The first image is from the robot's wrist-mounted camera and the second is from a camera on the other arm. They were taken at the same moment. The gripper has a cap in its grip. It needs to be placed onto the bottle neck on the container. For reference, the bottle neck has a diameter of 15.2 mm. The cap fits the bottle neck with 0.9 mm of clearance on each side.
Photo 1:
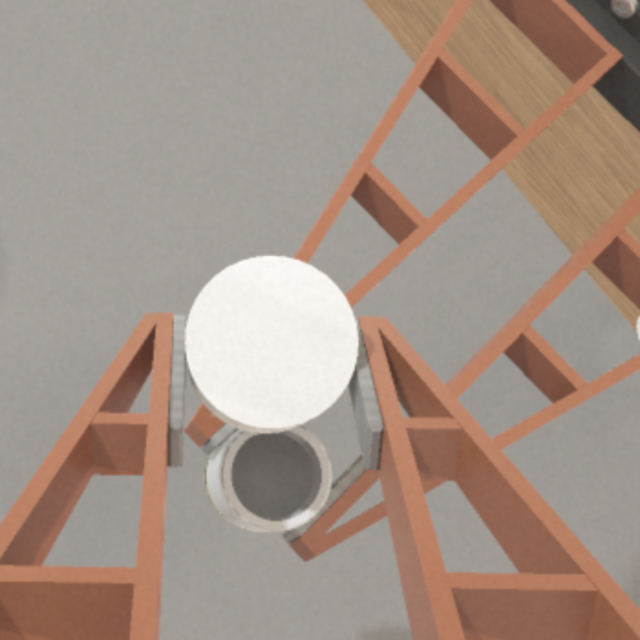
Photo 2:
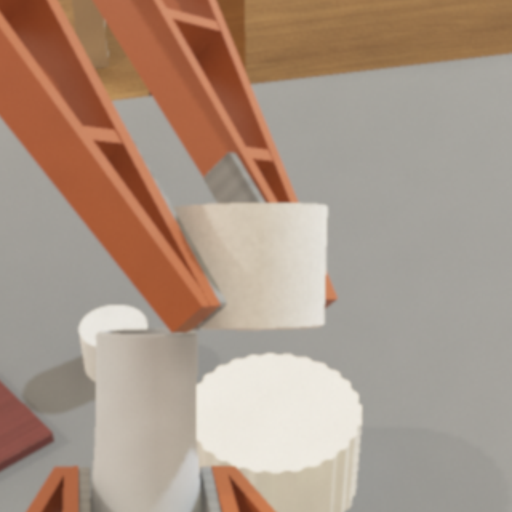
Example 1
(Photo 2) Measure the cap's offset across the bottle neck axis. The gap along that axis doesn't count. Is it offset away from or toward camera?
Toward
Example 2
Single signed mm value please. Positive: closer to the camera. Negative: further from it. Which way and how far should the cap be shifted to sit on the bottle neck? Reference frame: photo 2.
-8
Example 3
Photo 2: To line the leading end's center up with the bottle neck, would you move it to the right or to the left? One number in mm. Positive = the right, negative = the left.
-14
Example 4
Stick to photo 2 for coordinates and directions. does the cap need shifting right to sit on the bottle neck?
no
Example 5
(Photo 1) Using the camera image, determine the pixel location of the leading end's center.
(264, 354)
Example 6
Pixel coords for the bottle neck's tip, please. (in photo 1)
(276, 474)
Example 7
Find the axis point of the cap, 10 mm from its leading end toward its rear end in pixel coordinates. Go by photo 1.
(268, 346)
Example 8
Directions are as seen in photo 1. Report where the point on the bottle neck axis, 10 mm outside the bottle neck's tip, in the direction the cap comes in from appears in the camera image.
(281, 474)
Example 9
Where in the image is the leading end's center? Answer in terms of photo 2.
(244, 325)
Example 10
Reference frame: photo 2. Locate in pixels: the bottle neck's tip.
(146, 331)
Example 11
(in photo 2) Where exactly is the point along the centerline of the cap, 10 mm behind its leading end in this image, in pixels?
(245, 252)
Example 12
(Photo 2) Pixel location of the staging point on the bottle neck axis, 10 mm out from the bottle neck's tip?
(146, 263)
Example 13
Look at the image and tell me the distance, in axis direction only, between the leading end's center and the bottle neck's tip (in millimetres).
1 mm
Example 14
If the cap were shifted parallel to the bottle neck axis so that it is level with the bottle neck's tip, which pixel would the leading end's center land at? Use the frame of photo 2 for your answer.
(244, 335)
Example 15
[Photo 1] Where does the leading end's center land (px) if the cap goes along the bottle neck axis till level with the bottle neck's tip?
(263, 355)
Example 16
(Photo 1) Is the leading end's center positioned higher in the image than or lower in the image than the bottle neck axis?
higher
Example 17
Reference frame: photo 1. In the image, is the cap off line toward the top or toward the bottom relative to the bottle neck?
Toward the top
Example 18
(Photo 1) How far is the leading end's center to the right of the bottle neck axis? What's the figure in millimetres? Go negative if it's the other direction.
-2
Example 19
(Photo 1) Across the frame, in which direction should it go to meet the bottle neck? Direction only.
right
